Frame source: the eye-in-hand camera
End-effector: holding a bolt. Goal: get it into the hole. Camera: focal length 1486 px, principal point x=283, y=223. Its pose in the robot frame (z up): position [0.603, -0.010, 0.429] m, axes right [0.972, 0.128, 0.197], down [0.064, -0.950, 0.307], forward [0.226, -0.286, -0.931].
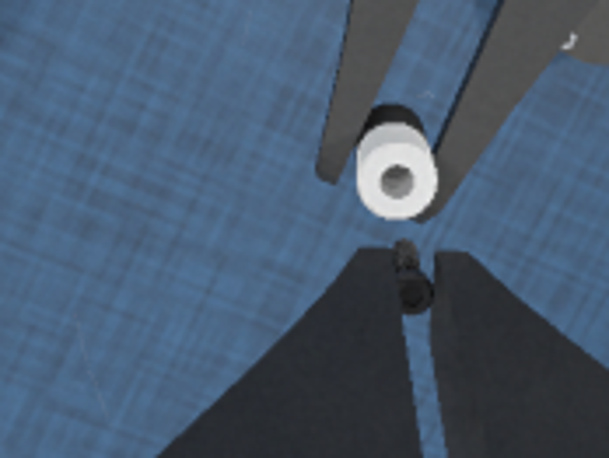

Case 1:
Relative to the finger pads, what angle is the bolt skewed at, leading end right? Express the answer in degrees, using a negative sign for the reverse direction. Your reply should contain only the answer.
0

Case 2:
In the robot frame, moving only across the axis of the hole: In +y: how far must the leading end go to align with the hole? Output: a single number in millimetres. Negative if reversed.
7

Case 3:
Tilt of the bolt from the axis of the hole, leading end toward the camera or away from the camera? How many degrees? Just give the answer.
0°

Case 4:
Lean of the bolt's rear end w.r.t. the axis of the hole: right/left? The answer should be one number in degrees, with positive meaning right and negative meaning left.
0

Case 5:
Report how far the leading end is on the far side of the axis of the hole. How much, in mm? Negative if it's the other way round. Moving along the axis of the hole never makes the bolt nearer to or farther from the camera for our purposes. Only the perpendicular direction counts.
8

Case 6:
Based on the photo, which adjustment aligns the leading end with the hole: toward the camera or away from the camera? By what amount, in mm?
8 mm toward

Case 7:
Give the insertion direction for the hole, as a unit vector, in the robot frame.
[0.23, -0.01, -0.97]

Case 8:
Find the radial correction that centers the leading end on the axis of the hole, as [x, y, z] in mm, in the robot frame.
[-1.8, 7.5, -0.5]

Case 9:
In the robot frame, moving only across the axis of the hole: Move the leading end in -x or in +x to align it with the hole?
-x

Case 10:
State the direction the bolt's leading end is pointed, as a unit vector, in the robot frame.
[0.23, -0.01, -0.97]
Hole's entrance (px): x=397, y=182
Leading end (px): x=404, y=250
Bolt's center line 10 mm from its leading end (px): x=408, y=276
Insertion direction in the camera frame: [0.03, -0.27, 0.96]
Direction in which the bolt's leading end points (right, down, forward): [0.03, -0.27, 0.96]
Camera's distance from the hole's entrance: 17.2 cm

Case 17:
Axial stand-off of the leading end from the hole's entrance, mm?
Hard to tell from nearly end-on: roughly 0 to 9 mm. A side view would help.
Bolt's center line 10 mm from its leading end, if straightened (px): x=408, y=276
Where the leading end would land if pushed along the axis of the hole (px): x=403, y=245
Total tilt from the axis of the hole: 0°
